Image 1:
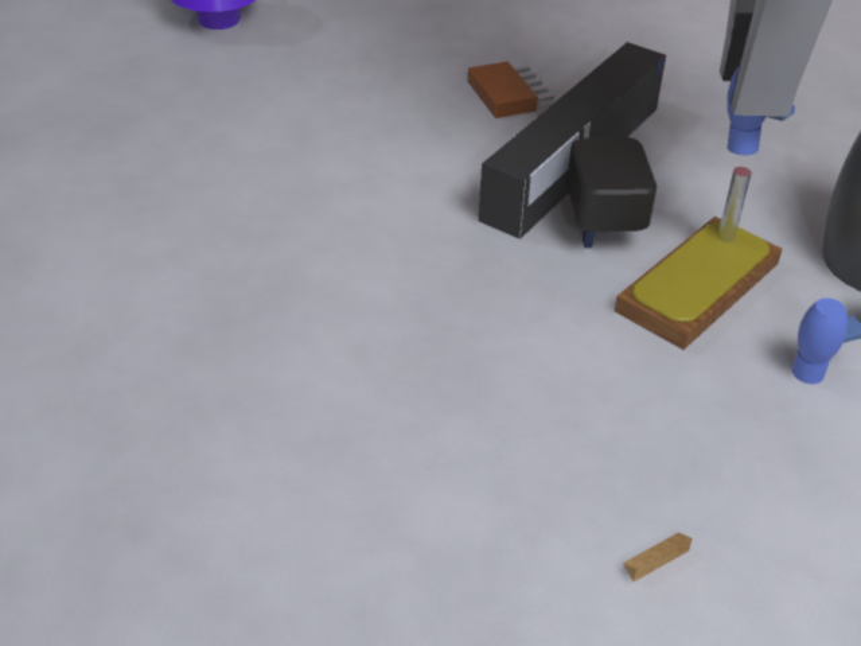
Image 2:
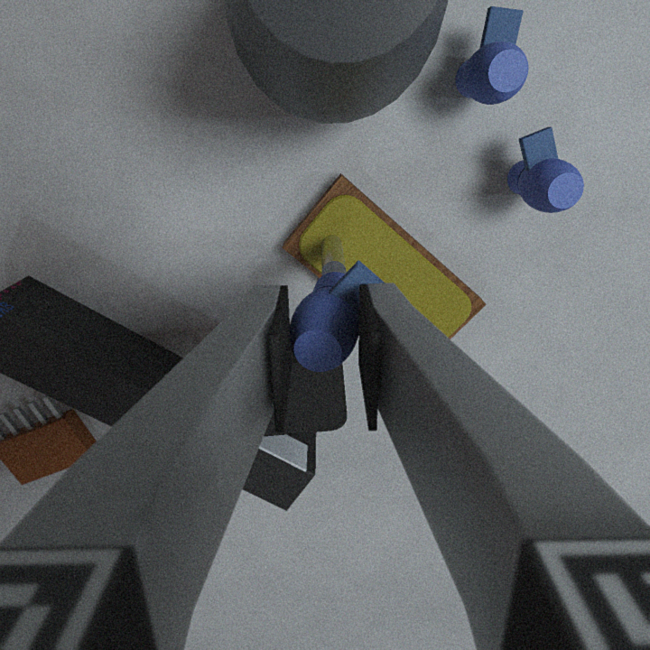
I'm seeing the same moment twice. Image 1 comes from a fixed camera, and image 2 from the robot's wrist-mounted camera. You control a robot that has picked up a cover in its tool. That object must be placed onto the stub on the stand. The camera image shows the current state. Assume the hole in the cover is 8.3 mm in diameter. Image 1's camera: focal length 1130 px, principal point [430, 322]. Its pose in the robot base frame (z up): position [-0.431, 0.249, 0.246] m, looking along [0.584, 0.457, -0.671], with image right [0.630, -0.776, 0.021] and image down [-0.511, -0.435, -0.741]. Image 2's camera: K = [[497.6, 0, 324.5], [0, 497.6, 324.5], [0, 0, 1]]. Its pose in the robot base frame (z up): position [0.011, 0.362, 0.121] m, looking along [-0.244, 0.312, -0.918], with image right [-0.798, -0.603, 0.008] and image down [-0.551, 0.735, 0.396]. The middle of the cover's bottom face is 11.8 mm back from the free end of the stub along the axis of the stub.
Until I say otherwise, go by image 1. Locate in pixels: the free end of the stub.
[742, 171]
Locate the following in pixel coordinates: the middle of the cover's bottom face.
[742, 149]
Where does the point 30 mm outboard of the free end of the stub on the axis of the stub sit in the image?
[757, 112]
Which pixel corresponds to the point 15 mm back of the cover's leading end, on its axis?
[746, 116]
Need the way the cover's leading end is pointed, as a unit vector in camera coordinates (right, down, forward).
[0.04, 0.83, 0.55]
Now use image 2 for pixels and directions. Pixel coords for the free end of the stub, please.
[334, 272]
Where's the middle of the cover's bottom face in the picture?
[335, 291]
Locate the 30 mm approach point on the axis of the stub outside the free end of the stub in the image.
[336, 306]
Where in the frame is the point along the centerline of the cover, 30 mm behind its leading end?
[321, 338]
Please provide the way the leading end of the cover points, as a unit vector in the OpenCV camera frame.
[0.14, -0.45, 0.88]
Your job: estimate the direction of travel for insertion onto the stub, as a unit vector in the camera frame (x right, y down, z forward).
[-0.01, -0.40, 0.92]
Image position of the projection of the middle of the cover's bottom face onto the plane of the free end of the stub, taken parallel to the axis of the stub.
[334, 279]
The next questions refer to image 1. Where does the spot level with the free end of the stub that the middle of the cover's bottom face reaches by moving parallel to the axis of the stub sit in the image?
[737, 171]
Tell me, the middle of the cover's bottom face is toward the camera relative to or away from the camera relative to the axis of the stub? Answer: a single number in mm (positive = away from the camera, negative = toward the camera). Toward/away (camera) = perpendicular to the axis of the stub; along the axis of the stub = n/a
-1.0
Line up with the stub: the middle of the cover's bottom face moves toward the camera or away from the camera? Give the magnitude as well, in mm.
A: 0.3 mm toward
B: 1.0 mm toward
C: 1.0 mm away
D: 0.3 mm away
C
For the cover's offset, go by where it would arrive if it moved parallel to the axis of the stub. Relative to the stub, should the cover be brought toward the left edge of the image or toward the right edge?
It should be brought toward the right edge.
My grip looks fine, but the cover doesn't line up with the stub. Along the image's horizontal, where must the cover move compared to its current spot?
To the right of it.
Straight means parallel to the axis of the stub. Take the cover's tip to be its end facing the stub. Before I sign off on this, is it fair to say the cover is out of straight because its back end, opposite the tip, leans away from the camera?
Yes
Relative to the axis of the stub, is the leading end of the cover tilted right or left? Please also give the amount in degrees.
Right, 6 deg
